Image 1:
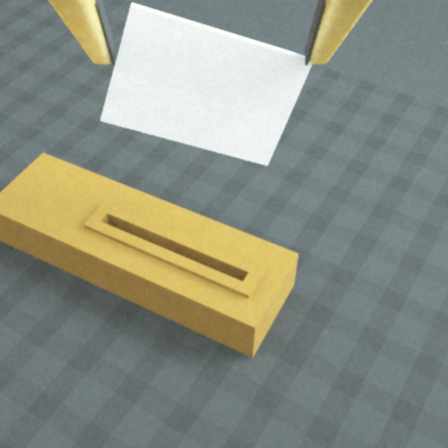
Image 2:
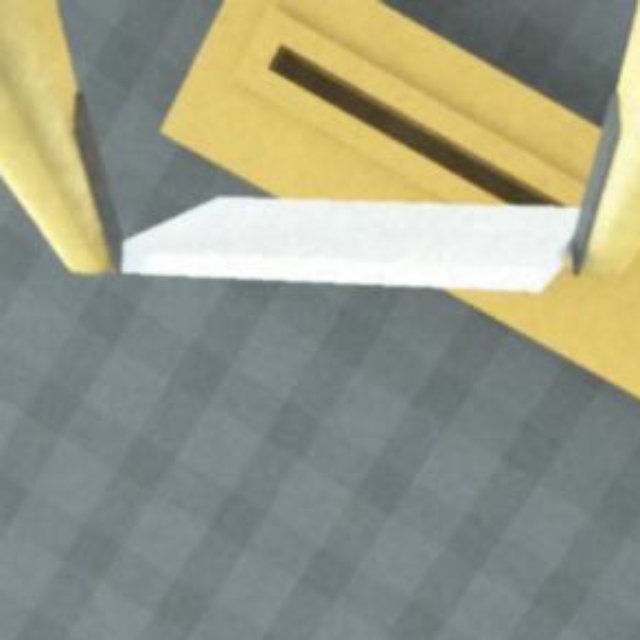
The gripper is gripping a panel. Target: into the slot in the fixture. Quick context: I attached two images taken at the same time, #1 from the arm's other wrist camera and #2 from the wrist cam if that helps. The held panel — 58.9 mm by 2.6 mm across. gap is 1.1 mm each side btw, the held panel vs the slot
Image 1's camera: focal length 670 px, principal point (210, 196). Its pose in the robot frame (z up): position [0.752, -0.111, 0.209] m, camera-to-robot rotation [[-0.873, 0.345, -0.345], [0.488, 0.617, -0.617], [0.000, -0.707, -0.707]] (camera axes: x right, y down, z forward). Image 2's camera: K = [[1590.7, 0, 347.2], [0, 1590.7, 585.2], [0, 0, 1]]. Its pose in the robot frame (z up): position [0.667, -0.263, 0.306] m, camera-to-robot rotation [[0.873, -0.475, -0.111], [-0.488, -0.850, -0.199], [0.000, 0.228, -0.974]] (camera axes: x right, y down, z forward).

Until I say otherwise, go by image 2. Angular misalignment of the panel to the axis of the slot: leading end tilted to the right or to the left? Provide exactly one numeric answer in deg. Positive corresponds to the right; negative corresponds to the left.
18
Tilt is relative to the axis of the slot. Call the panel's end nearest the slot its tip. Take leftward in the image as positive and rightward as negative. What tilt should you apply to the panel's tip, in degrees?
18°
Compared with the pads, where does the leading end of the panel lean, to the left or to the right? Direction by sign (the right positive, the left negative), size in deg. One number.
18
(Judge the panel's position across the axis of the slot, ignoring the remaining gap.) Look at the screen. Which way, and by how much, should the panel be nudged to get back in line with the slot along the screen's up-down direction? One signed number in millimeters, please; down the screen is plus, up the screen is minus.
-11.4 mm
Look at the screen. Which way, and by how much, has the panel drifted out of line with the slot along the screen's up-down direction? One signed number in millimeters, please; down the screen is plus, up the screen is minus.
+11.4 mm
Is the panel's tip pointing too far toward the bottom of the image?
No
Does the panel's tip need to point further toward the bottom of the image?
Yes
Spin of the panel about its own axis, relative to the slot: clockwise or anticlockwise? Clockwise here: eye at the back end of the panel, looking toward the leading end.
Anticlockwise
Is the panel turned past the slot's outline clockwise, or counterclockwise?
counterclockwise
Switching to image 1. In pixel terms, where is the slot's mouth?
(171, 245)
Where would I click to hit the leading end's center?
(186, 142)
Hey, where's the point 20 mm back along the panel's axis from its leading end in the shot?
(204, 90)
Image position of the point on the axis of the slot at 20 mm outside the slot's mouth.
(169, 208)
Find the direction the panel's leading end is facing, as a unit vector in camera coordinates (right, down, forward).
[-0.31, 0.79, 0.53]
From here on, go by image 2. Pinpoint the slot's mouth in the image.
(429, 144)
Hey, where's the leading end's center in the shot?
(402, 211)
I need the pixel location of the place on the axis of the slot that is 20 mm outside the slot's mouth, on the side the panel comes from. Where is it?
(436, 139)
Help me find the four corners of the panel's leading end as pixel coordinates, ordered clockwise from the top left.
(220, 197), (598, 208), (598, 226), (221, 214)
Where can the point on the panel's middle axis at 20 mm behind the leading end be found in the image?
(361, 238)
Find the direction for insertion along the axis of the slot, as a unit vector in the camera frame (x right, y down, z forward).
[0.00, -0.23, 0.97]
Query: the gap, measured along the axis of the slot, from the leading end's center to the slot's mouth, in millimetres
40.4
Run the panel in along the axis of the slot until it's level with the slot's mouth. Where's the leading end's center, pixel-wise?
(394, 212)
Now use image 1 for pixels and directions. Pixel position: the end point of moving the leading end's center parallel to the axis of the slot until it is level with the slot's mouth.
(188, 223)
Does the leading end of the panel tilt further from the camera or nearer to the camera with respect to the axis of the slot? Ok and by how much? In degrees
10 degrees nearer
